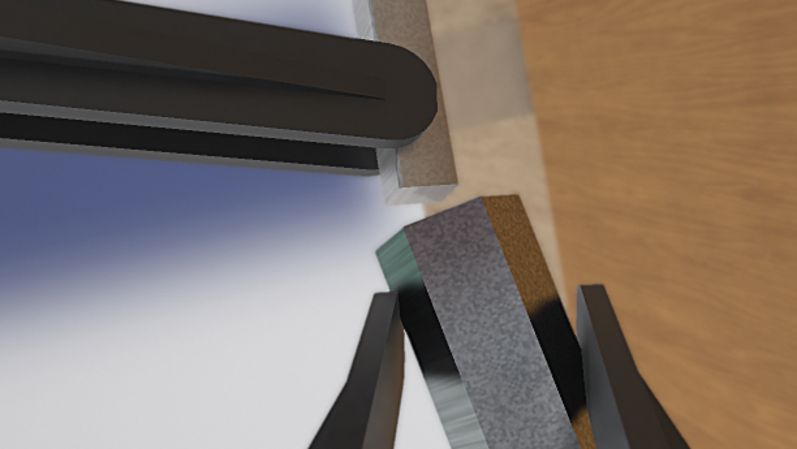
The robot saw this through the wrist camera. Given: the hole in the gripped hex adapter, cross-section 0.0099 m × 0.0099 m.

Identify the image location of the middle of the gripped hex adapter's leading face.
[446, 221]
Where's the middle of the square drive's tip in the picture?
[421, 195]
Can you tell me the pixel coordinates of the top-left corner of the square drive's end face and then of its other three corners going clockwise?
[400, 187], [460, 183], [440, 202], [383, 206]
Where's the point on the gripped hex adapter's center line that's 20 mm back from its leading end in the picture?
[494, 345]
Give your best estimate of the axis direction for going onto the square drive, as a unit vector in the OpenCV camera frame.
[-0.17, -0.98, 0.13]
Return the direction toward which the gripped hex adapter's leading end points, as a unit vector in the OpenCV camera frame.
[-0.37, -0.93, 0.06]
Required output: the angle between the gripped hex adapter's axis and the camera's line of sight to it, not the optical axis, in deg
81
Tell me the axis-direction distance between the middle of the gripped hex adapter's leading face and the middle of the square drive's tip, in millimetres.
5.2
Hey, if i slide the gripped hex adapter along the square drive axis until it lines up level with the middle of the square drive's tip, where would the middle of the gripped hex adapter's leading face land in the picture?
[440, 188]
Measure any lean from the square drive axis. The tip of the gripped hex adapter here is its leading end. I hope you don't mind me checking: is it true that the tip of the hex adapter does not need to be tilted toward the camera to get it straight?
Yes
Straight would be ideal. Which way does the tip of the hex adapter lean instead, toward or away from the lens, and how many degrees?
Toward the lens, 4°
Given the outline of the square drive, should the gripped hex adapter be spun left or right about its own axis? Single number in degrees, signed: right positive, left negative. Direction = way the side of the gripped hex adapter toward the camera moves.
-6
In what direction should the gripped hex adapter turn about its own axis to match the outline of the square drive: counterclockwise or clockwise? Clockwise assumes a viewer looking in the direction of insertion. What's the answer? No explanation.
counterclockwise
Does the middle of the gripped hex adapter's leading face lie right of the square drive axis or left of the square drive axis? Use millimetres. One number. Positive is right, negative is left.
3.0
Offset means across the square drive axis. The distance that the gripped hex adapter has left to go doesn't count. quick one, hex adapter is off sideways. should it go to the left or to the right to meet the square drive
to the left
